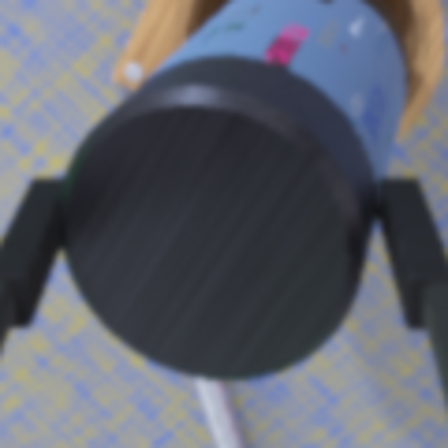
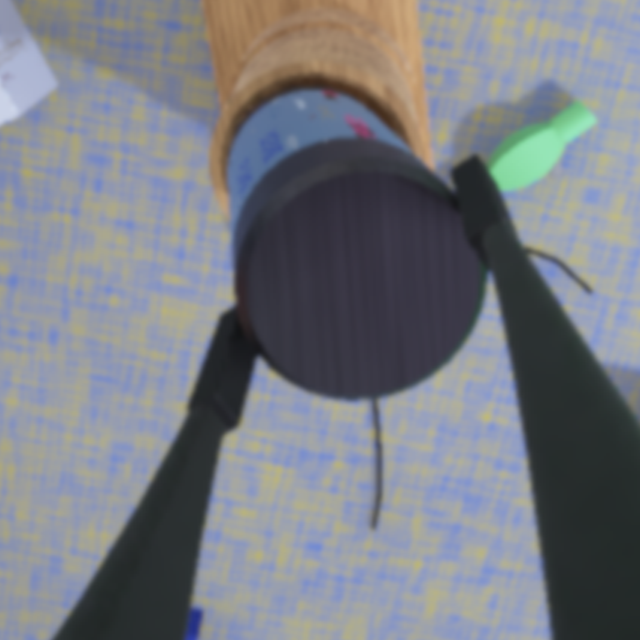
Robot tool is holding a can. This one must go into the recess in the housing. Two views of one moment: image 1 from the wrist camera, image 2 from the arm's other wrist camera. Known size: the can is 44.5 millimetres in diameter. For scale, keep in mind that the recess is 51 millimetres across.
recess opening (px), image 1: x=307, y=44
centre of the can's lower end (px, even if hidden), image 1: x=309, y=65
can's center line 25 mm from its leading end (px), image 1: x=290, y=96
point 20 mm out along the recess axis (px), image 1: x=311, y=66
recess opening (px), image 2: x=316, y=165
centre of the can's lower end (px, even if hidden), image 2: x=307, y=161
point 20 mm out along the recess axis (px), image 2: x=313, y=192
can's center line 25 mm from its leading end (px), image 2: x=317, y=183
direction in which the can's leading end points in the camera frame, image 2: [-0.12, -0.17, 0.98]
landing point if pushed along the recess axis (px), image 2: x=307, y=156
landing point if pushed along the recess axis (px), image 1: x=308, y=60
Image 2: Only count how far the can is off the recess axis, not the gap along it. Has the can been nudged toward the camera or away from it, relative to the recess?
Toward it
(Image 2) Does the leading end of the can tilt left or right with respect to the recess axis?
left
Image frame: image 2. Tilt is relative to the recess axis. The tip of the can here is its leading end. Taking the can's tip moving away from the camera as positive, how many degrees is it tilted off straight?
8.3°
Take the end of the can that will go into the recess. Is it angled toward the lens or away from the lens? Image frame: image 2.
Away from the lens
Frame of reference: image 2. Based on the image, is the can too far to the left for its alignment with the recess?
Yes
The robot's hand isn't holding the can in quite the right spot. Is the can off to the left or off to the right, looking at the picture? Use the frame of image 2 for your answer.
It's off to the left.
